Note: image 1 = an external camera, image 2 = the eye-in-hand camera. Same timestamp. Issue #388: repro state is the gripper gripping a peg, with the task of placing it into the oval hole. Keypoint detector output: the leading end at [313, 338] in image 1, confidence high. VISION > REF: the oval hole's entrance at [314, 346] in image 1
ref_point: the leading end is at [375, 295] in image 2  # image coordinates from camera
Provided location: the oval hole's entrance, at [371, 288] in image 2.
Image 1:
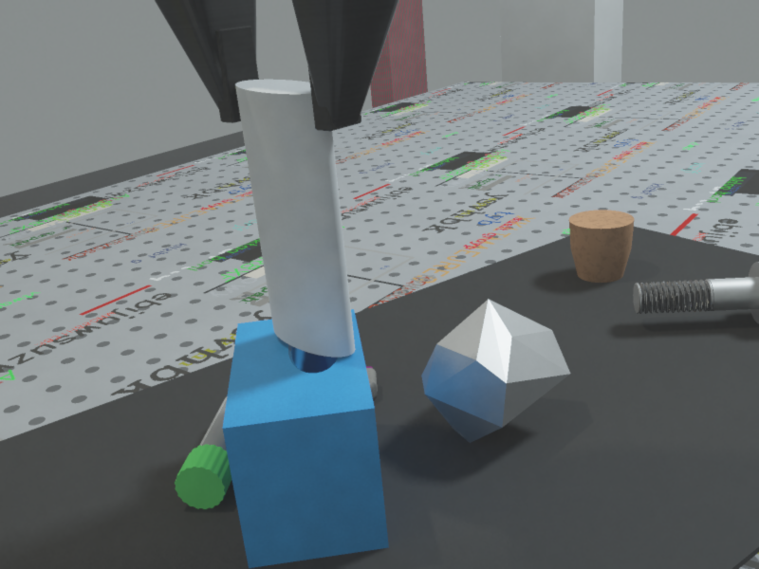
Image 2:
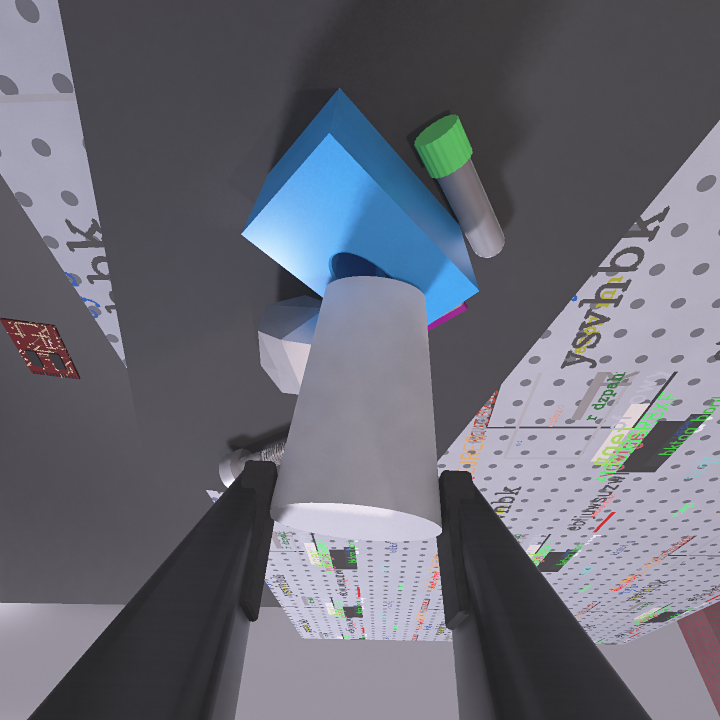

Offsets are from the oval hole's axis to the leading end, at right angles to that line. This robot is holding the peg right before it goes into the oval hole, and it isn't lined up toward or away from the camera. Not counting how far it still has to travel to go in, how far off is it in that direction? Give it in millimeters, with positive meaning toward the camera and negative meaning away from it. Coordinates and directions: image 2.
-1 mm

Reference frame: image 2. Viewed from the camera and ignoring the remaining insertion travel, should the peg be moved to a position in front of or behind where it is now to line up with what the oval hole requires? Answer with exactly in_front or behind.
in_front

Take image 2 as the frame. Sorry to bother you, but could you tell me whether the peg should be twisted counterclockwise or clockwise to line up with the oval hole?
Clockwise

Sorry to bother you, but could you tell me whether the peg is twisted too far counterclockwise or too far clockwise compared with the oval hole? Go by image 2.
Counterclockwise

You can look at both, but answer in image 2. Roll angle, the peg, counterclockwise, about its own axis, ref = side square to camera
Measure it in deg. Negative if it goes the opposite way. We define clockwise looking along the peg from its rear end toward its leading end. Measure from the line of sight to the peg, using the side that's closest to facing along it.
-1

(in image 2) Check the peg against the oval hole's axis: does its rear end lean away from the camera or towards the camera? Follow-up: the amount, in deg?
towards, 3°

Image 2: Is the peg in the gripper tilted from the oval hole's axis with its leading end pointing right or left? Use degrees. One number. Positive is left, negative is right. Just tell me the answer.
-3

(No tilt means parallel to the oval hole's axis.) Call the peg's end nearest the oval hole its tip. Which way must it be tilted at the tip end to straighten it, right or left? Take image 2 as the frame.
left

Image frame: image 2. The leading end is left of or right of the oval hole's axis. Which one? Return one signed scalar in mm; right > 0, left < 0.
+1
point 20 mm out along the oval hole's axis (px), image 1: [307, 295]
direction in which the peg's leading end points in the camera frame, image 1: [0.08, 0.90, 0.44]
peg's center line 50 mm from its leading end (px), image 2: [366, 391]
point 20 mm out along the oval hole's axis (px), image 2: [371, 322]
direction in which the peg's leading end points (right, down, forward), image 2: [0.08, -0.68, 0.73]
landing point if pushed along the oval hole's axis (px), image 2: [375, 291]
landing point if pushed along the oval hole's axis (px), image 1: [313, 344]

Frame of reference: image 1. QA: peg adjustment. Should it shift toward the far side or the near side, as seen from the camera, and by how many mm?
Near side, 2 mm

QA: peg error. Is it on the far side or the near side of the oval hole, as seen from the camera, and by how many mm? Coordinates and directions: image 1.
Far side, 2 mm

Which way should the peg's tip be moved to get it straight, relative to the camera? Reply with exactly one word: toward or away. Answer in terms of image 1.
toward

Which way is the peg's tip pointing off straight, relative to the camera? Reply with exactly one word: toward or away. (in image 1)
away

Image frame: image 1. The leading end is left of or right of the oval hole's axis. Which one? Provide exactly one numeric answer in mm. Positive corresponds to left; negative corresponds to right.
0
